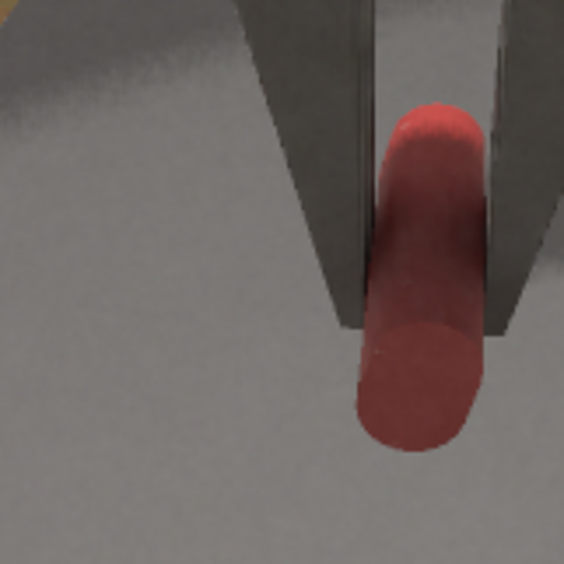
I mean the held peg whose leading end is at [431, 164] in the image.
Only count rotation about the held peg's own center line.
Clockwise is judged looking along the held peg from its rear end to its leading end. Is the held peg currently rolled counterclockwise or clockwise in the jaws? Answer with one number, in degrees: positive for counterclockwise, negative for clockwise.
-15.2

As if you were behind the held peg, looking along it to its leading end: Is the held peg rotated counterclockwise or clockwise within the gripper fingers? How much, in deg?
clockwise, 15.2 deg

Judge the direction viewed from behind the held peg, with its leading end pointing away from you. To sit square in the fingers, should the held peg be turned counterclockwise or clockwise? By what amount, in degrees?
counterclockwise, 15.2 deg
